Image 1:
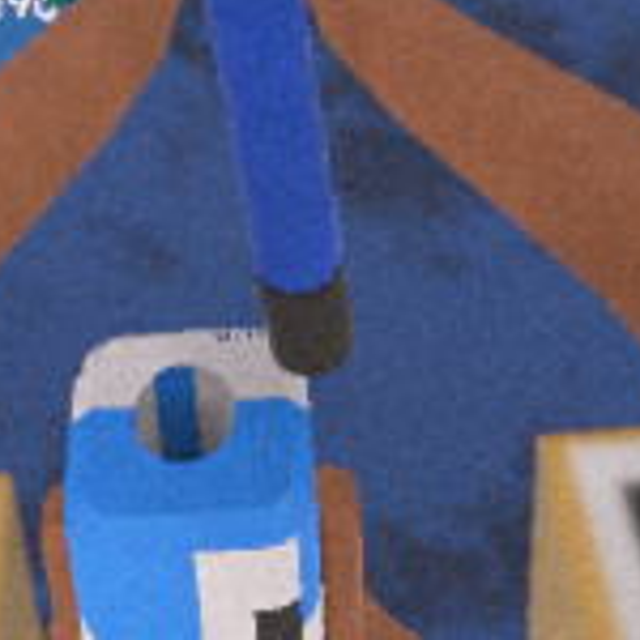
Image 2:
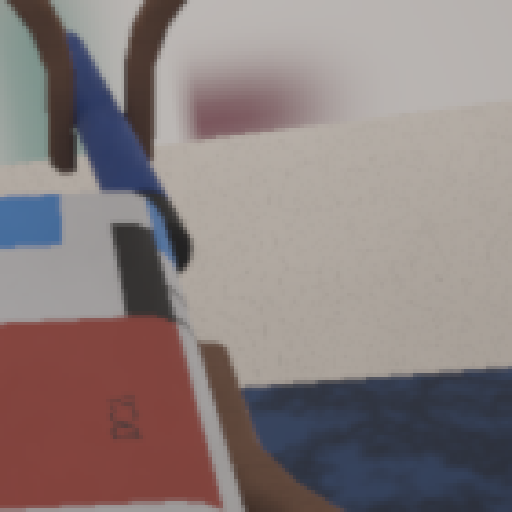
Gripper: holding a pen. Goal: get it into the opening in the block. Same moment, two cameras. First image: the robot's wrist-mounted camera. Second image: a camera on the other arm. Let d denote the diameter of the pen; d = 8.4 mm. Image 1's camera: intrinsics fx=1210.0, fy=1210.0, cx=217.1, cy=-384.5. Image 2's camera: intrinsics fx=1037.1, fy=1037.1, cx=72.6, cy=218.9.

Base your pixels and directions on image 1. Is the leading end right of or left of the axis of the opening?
Right
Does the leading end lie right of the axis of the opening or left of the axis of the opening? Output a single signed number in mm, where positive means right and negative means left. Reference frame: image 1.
13.1
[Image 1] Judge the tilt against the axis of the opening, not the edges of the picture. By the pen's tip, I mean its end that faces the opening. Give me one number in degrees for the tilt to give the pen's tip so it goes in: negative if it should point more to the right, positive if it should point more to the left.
+5°
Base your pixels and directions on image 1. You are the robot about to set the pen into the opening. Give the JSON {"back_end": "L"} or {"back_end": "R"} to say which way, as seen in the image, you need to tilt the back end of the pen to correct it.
{"back_end": "R"}
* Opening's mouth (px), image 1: [184, 411]
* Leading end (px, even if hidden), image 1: [312, 344]
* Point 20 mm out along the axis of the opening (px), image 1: [168, 261]
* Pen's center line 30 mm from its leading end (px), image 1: [272, 102]
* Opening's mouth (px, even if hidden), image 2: [56, 280]
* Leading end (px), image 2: [161, 255]
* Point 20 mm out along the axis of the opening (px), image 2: [53, 212]
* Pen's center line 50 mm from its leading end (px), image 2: [103, 129]
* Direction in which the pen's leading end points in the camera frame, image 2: [0.12, 0.39, -0.91]
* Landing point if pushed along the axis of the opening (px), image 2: [168, 281]
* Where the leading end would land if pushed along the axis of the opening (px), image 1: [315, 395]
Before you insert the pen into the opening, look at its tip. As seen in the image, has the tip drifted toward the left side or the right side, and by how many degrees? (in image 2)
The right side, 5 degrees
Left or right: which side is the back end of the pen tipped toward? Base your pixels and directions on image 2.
Left
